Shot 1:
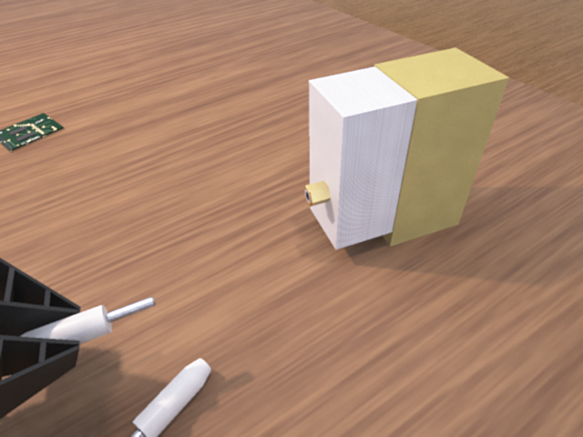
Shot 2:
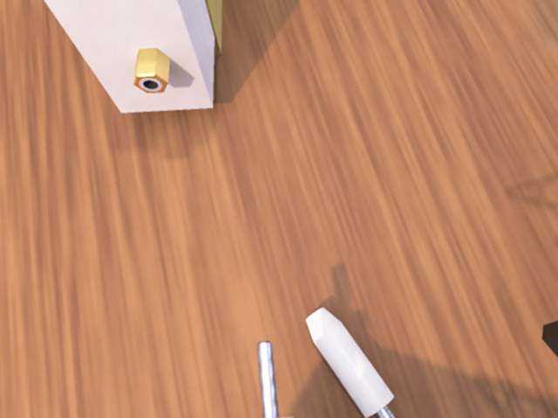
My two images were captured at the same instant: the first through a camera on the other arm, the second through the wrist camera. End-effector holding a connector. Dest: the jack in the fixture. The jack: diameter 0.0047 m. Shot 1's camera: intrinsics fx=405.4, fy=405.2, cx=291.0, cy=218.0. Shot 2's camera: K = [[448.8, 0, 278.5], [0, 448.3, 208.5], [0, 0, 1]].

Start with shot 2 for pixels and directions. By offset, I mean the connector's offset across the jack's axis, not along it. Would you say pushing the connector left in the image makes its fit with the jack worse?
No

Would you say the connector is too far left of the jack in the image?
No

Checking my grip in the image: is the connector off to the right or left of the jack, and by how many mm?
Right, 33.2 mm

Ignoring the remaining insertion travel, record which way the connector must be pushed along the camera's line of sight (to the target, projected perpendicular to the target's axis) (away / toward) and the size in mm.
Away, 7.1 mm

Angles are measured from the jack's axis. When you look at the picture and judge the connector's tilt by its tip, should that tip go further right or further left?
The tip should go further right.
